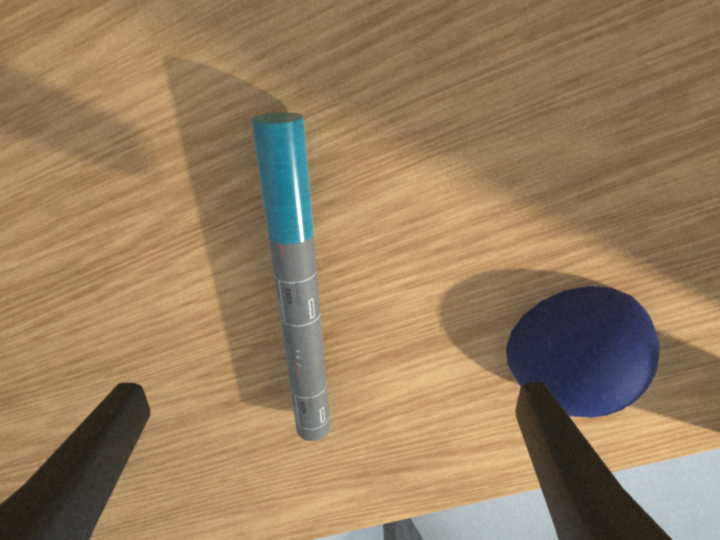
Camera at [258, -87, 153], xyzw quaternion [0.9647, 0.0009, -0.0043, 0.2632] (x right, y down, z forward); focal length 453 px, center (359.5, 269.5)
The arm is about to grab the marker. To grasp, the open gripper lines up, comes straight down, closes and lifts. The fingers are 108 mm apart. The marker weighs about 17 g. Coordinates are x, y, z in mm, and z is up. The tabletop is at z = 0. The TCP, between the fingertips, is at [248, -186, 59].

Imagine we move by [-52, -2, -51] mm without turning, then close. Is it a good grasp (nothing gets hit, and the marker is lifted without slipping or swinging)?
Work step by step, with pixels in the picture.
Open fingertips: [69, 304] and [344, 303]
Their height above the table: 7 mm
Way in: clear.
The fingers overlap it by 9 mm from their tips.
Width at the pads: 15 mm
Once gripped, the pads press on it head-on.
Weight: about 17 g
Center of mass: [299, 302], 1 mm horizontally from the middle of where it's gripped
The pads can hold that.
Answer: Yes.

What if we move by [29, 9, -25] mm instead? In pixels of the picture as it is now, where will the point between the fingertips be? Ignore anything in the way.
[423, 323]

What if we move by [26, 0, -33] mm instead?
[410, 329]
